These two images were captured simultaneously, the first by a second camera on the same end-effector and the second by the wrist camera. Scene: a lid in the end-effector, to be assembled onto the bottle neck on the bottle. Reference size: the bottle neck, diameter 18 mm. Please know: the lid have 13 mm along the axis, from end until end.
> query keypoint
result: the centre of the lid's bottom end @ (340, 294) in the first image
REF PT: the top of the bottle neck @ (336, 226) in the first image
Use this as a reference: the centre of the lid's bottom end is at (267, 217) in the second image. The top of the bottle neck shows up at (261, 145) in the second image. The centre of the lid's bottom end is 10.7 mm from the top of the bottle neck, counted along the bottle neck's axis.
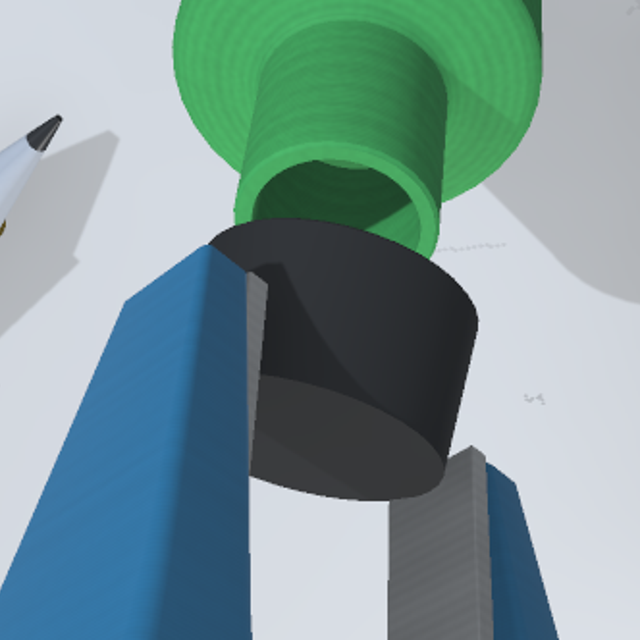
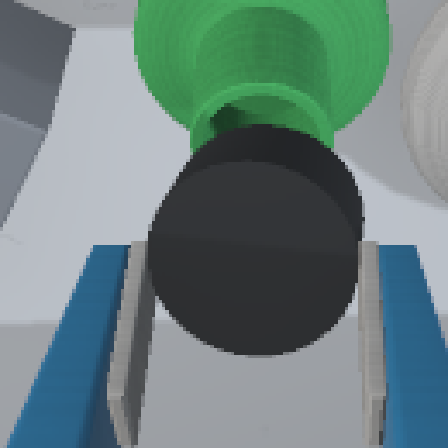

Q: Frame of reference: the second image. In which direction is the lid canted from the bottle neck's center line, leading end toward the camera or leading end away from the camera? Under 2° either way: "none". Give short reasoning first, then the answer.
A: If it were straight, the lid would be seen about 41° from end-on
It's seen about 23° from end-on
Its tail end leans 41 - 23 = 18° toward the camera, so its leading end points away from the camera
Answer: Away

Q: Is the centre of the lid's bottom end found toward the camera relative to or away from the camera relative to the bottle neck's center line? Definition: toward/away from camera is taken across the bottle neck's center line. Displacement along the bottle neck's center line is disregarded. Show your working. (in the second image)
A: The second image: leading end at (267, 217), bottle neck at (261, 145)
The first image: leading end at (340, 294), bottle neck at (336, 226)
Let g be the gap along the axis, d the offset away from the second image's camera, and s the offset to the right in the second image
s ≈ 0.8 mm
In the second image it looks 8.4 mm out along the axis: 0.6 g + 0.8 d = 8.4
In the first image it looks 5.3 mm out along the axis: 0.66 g - 0.55 d - 0.51 s = 5.3
Solving: g = 10.7 mm, d = 2.5 mm
Answer: Away

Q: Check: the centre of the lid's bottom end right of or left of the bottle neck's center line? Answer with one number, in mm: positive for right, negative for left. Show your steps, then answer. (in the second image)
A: Leading end at (267, 217), bottle neck at (261, 145)
Gap along the axis ≈ 10.7 mm
Pushed straight on, it lands at (268, 161)
Its miss has a component of 6.6 px right
Scale that way ≈ 8.01 px/mm
Offset = 6.6 / 8.01 = 0.8 mm
Answer: 0.8

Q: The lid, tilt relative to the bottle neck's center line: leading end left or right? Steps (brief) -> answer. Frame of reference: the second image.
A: Leading end at (267, 217)
10 mm back along its center line: (256, 250)
If it were straight, that would be at (267, 275)
The difference has a component of 11.6 px left
At about 9.06 px/mm, that's 11.6 / 9.06 = 1.3 mm
Its tail end leans asin(1.3 / 10) = 7° that way, so its leading end points right
Answer: Right
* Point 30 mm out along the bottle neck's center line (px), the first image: (299, 496)
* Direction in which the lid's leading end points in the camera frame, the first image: [0.22, -0.89, 0.40]
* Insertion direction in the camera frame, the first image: [0.06, -0.74, 0.67]
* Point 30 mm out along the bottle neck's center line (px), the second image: (259, 320)
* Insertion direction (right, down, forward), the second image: [-0.03, -0.70, 0.72]
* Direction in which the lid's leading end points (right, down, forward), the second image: [0.09, -0.42, 0.90]
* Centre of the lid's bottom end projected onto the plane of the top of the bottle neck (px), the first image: (351, 207)

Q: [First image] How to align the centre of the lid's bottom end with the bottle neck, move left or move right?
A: Left

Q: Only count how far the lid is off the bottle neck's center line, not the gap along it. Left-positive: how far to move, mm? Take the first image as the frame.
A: 1.1 mm

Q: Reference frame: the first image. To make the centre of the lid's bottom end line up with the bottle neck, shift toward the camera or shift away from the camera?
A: Away
